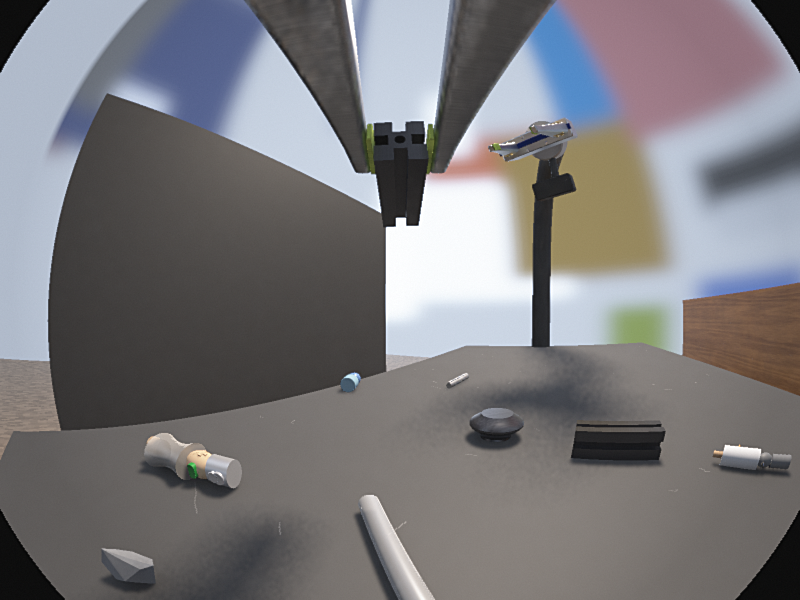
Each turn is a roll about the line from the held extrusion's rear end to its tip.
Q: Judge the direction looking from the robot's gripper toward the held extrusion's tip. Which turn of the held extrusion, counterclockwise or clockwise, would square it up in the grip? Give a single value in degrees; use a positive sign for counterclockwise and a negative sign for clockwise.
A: -3

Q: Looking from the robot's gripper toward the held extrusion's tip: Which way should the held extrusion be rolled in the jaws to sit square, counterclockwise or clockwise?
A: Clockwise

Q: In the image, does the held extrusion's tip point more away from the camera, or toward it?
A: Away
